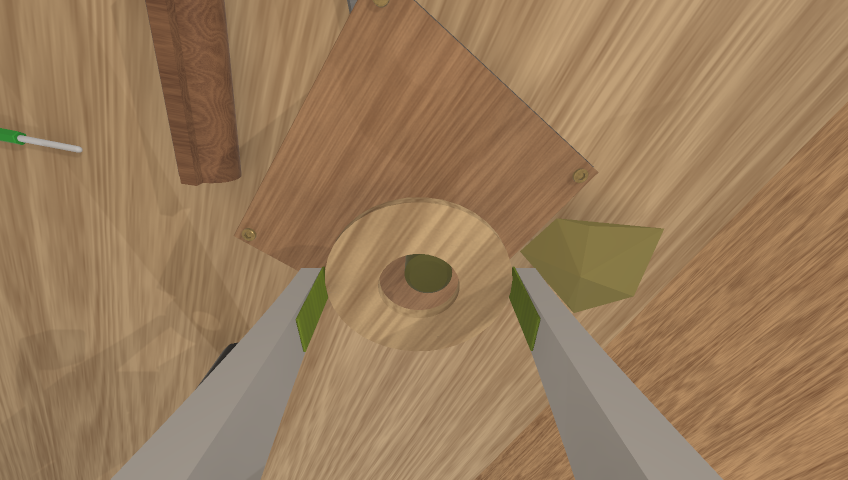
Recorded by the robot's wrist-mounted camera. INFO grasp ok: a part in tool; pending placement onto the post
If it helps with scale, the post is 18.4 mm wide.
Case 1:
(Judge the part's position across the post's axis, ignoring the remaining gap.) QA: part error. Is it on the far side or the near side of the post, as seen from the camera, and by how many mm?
Near side, 4.5 mm
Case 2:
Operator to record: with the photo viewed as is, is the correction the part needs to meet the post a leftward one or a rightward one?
Rightward
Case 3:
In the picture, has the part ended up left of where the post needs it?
Yes
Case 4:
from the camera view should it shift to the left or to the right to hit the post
to the right
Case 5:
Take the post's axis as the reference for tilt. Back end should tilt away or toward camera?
toward
